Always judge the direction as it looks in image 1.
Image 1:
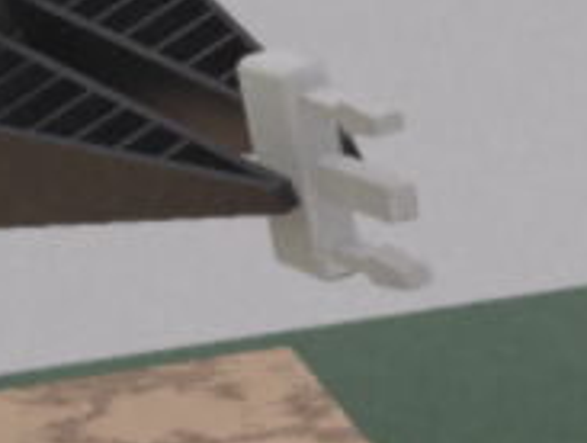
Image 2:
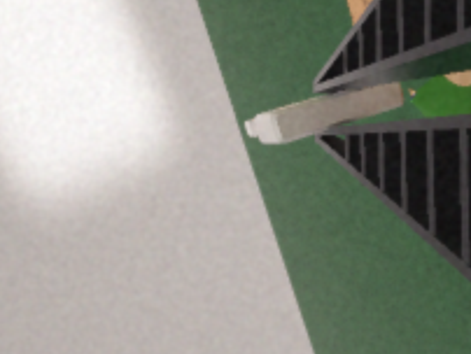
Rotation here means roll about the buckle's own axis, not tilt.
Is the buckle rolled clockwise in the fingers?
yes

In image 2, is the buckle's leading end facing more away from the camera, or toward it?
away

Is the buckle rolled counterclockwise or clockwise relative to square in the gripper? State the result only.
clockwise
